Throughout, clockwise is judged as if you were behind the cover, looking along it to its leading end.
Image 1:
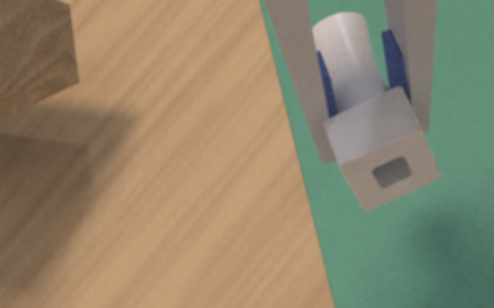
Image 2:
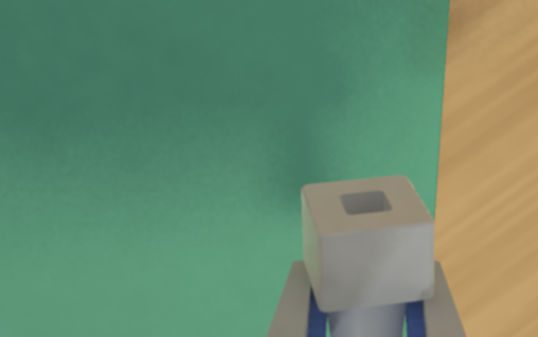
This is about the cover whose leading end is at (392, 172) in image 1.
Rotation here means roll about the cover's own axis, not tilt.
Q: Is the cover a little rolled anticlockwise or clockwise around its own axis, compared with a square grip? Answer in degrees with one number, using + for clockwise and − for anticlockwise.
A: 12
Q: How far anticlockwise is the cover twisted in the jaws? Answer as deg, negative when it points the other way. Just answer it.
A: -12
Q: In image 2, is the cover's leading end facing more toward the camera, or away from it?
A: Toward
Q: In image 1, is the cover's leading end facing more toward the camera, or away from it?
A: Toward
